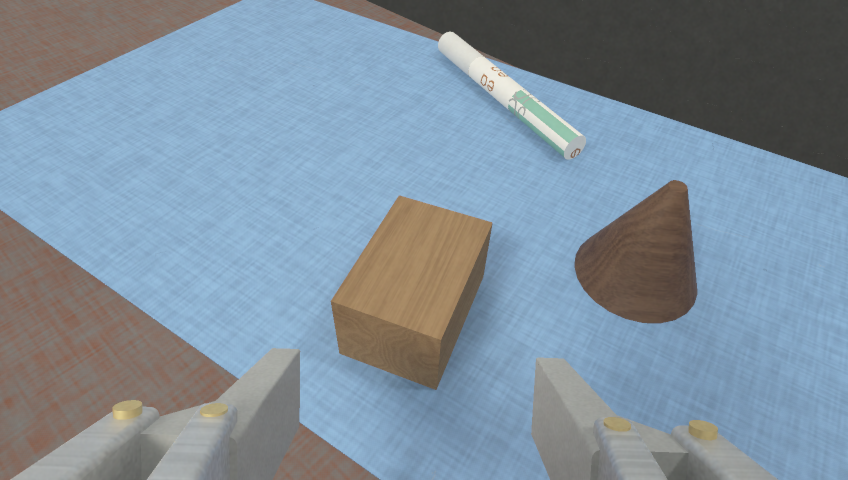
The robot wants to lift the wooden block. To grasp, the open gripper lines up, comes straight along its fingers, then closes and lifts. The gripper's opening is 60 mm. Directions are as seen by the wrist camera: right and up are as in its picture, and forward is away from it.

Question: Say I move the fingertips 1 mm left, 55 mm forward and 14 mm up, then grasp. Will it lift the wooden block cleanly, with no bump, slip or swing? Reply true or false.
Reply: false

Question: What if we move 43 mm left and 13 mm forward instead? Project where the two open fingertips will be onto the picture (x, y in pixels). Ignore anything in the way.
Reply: (159, 375) and (372, 383)

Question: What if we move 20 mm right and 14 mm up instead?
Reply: (376, 334) and (609, 343)

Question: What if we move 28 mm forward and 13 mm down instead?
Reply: (321, 405) and (514, 412)
